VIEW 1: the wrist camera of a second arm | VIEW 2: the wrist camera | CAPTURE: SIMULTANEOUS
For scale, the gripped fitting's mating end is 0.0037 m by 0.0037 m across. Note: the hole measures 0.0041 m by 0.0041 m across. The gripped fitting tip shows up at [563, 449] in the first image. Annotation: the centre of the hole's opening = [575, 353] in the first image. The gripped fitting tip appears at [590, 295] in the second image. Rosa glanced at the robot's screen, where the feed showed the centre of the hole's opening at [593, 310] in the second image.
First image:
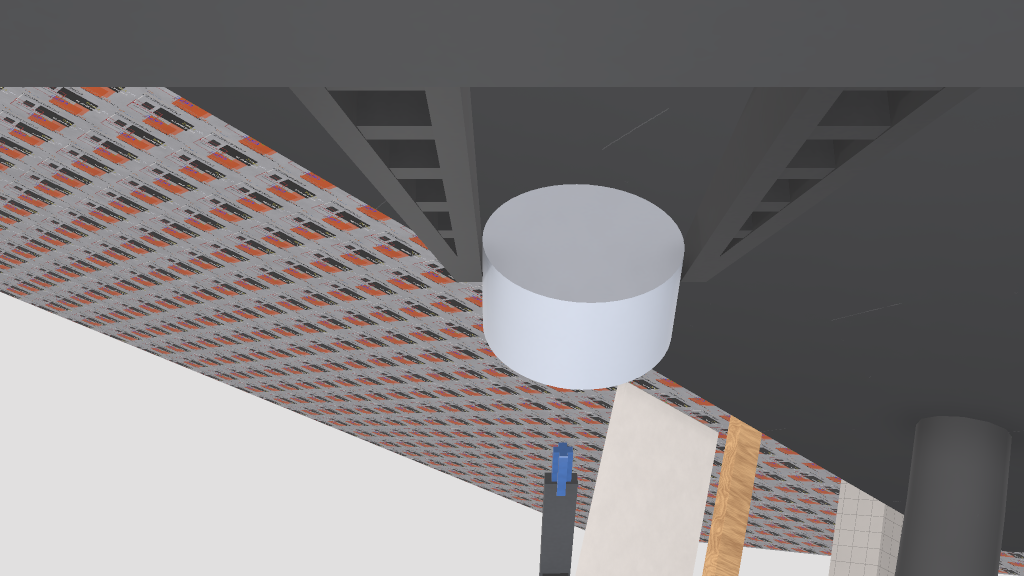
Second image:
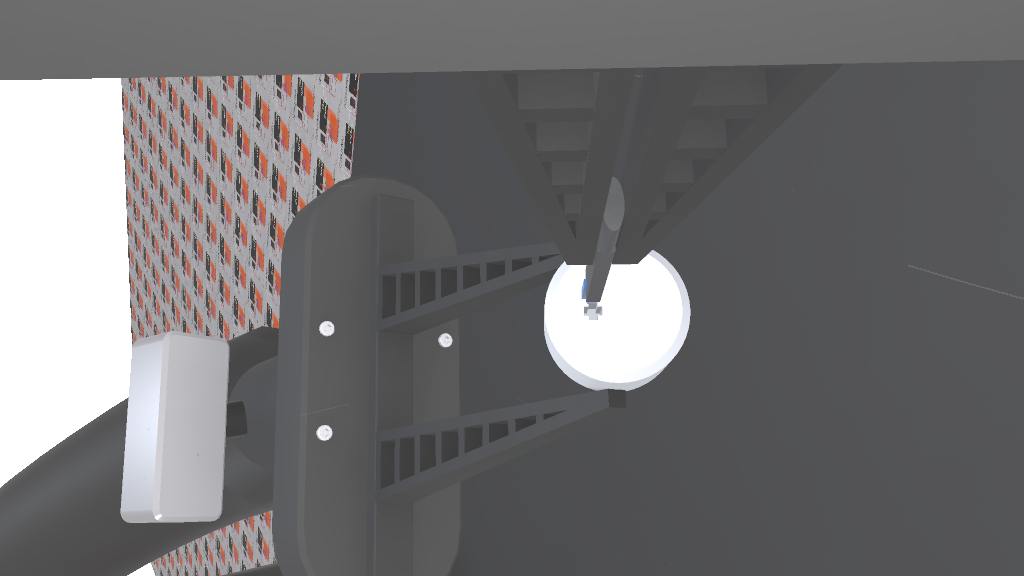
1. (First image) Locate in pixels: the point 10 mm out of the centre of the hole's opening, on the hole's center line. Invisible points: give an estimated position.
[572, 394]

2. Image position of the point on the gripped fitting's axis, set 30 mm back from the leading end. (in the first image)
[556, 549]

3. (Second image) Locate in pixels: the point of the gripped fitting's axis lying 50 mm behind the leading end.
[607, 225]

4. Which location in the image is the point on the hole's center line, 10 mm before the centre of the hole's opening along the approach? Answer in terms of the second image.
[595, 301]

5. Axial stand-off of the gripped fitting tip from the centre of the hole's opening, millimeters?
22.4 mm

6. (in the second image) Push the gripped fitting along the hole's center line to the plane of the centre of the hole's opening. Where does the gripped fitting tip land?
[585, 316]

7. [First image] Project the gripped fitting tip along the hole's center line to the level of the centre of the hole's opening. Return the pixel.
[569, 360]

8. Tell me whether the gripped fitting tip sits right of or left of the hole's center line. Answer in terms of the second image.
left

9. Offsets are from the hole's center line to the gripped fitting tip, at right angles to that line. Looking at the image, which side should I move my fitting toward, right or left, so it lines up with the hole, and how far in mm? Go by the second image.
Right, 1.8 mm

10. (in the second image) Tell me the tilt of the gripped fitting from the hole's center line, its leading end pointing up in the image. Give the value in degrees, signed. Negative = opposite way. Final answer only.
0.0

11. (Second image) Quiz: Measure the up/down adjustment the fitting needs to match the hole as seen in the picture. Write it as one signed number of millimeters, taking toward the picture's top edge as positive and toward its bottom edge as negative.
+1.2 mm
